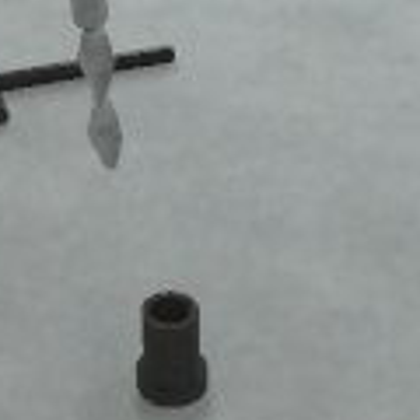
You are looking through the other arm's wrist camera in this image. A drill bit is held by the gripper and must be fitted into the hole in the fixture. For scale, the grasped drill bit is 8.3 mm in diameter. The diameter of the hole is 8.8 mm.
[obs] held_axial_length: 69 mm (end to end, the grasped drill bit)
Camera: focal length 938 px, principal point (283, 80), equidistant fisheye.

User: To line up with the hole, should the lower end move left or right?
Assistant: right

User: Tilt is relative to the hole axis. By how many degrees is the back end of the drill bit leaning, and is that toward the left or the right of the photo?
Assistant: 4°, toward the left.

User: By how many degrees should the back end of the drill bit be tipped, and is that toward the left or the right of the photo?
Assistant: 4°, toward the right.

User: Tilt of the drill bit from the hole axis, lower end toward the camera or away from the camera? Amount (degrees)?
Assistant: away, 2°

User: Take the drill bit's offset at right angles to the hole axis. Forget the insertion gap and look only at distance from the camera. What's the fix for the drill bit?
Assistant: Move it toward the camera.

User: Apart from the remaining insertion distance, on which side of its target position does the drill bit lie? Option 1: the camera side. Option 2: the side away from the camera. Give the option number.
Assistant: 2

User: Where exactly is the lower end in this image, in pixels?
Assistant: (108, 161)

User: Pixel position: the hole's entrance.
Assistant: (170, 309)

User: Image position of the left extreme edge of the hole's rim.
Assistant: (150, 310)

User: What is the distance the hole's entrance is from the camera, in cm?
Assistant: 21.2 cm

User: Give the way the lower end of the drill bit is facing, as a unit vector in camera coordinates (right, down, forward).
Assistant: [0.01, 0.87, 0.49]

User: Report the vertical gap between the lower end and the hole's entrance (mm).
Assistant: 14.9 mm

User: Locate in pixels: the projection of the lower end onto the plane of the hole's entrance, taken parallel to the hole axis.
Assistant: (111, 210)

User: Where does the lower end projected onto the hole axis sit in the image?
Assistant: (168, 257)
